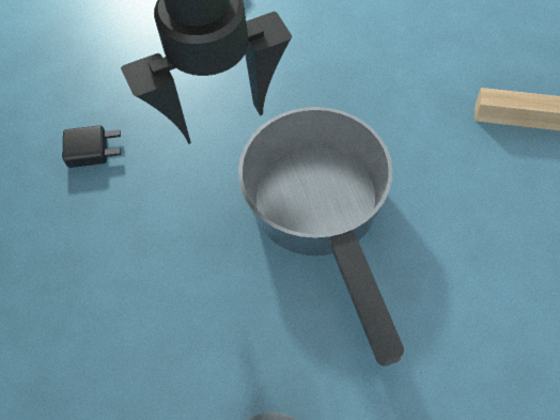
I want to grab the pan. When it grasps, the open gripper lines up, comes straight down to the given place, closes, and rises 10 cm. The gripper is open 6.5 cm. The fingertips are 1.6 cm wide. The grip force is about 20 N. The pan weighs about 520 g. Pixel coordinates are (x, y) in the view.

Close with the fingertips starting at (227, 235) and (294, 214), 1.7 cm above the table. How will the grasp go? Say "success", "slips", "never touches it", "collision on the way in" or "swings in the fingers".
swings in the fingers
